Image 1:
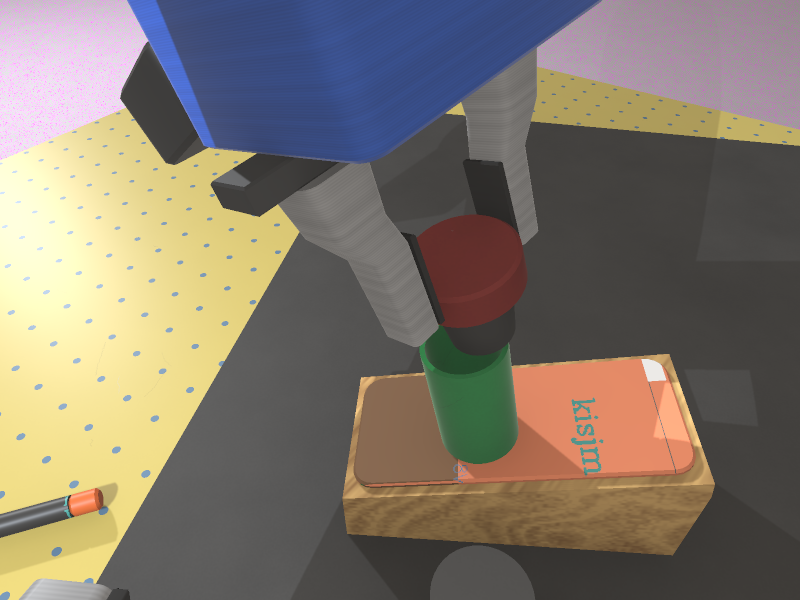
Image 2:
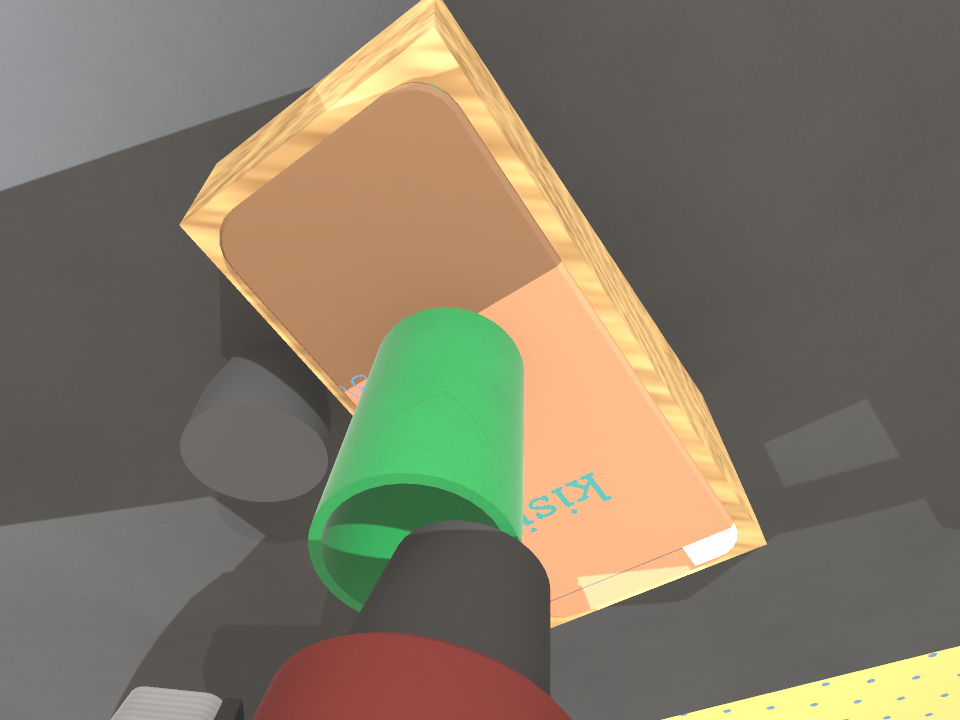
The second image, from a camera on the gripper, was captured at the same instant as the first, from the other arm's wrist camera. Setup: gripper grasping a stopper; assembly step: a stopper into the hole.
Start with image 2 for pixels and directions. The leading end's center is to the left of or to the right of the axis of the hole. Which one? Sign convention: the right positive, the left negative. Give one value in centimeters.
0.70

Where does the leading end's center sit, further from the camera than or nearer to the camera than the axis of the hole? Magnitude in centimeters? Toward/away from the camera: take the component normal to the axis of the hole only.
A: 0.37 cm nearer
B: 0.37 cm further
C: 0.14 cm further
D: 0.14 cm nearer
C

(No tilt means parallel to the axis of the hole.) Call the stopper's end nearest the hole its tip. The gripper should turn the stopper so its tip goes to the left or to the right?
So the tip goes to the left.
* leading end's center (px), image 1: [482, 328]
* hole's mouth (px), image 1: [463, 344]
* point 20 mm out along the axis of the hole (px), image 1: [454, 293]
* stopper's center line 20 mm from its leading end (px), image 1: [468, 282]
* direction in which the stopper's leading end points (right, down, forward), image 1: [0.28, 0.65, 0.71]
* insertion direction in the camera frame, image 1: [0.20, 0.73, 0.65]
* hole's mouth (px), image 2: [414, 556]
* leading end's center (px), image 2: [469, 581]
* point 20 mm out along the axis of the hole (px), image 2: [384, 714]
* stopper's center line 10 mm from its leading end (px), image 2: [450, 653]
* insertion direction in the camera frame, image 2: [0.06, -0.50, 0.86]
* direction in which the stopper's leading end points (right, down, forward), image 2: [0.19, -0.49, 0.85]
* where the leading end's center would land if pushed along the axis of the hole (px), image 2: [470, 572]
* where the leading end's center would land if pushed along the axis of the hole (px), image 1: [482, 332]

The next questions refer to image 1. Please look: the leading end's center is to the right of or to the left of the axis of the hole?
right

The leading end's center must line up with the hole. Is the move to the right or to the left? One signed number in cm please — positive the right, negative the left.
-0.61

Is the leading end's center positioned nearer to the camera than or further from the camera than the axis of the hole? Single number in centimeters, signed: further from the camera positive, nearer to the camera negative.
0.37

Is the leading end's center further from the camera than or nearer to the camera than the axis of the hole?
further
